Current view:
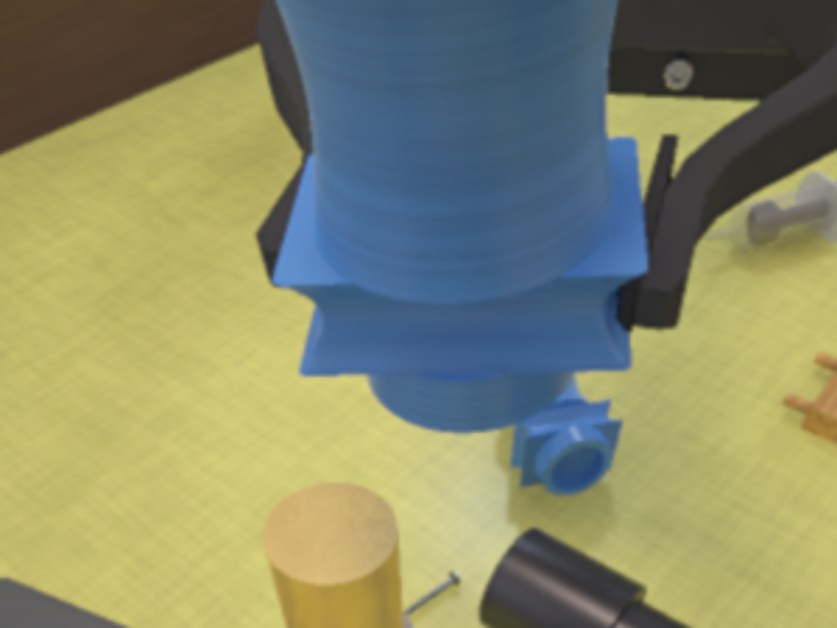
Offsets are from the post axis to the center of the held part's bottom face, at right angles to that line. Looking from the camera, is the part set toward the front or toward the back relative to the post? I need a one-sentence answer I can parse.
It is set toward the back.

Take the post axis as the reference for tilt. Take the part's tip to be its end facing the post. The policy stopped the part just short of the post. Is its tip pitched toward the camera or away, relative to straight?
Its tip is pitched away from the camera.

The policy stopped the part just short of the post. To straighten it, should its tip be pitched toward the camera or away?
Its tip should be pitched toward the camera.

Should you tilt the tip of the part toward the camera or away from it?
toward

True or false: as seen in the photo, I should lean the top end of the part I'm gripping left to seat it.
False

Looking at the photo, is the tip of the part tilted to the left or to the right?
To the right.

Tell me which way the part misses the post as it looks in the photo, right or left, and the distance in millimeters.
Right, 22.2 millimeters

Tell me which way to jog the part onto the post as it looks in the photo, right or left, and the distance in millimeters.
Left, 22.2 millimeters
